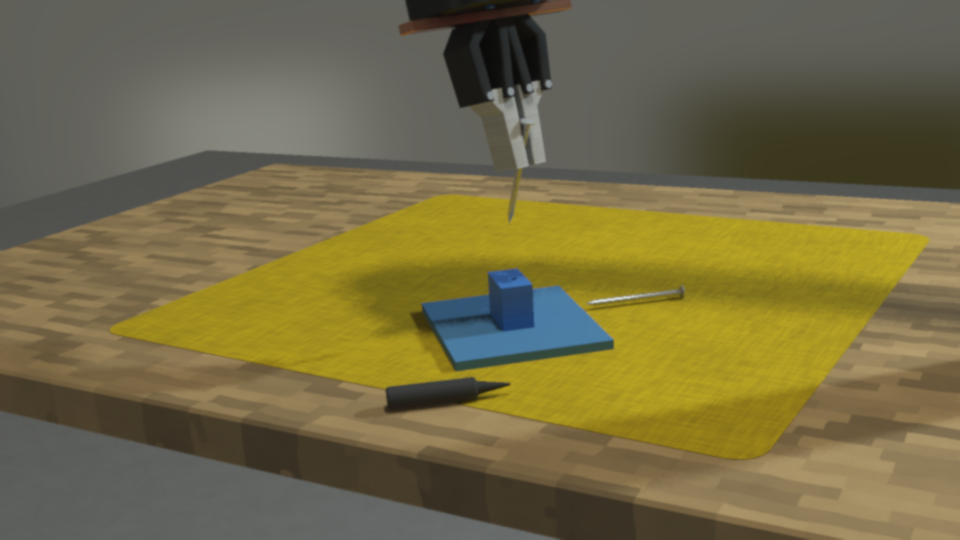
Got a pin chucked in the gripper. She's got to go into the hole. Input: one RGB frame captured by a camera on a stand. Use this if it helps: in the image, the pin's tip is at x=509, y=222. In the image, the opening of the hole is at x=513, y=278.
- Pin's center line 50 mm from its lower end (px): x=522, y=146
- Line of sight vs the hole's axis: 72.5°
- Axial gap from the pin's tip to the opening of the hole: 35.1 mm
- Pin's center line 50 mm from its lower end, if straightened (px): x=504, y=140
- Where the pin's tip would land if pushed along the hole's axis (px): x=512, y=278

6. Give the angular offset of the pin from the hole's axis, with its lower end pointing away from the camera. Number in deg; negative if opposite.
12.1

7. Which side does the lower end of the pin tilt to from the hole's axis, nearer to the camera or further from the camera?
Further

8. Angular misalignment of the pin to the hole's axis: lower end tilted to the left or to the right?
Left
